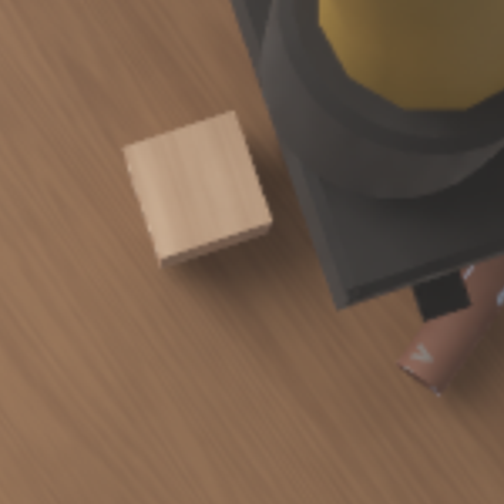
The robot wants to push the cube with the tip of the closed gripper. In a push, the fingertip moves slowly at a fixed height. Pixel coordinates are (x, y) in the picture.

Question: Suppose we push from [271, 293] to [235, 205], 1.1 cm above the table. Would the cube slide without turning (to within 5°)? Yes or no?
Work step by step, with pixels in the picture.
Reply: In the picture, it goes mostly up.
The center of mass is at [196, 191].
The push's line passes right of the center of mass.
Pushing up, right of the center of mass, turns it counterclockwise.
Answer: No
